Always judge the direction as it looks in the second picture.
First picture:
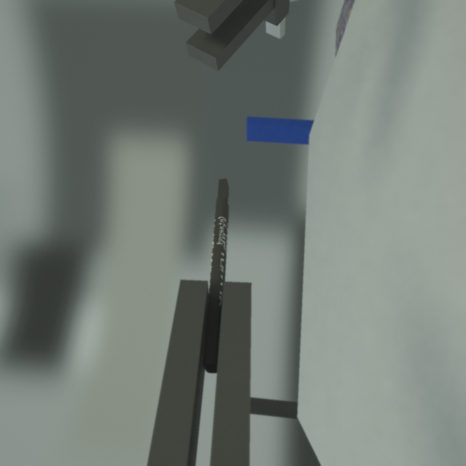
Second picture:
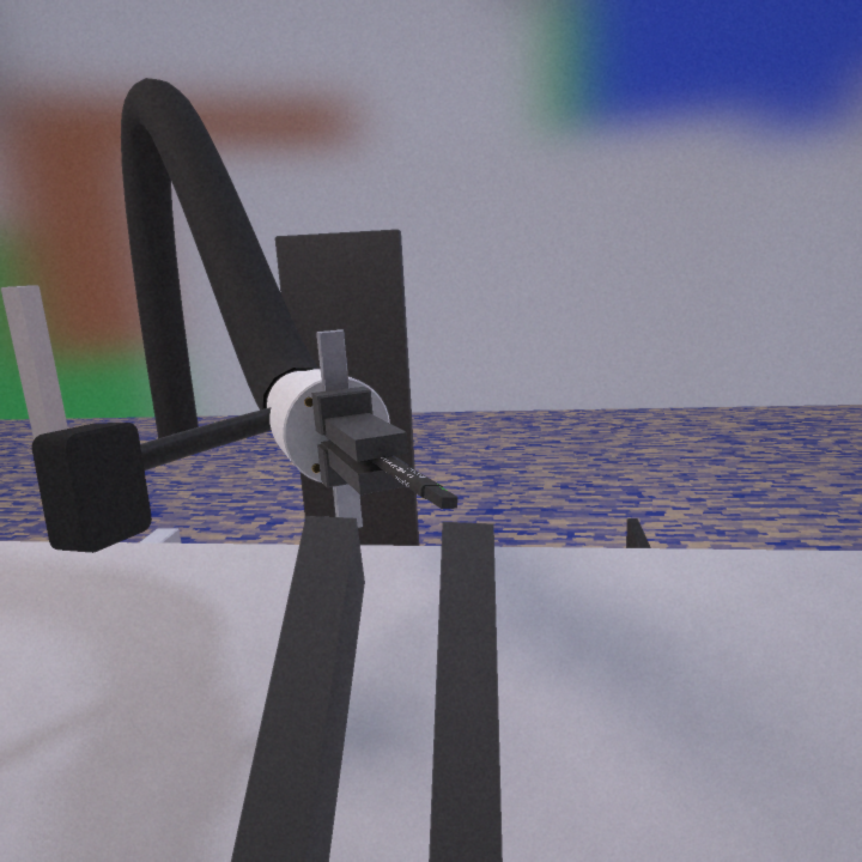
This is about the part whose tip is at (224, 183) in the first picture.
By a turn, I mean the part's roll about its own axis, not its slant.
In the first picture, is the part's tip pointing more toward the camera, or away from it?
Away
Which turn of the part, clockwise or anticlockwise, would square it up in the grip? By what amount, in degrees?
Anticlockwise, 10°
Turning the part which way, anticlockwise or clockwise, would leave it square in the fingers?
Anticlockwise
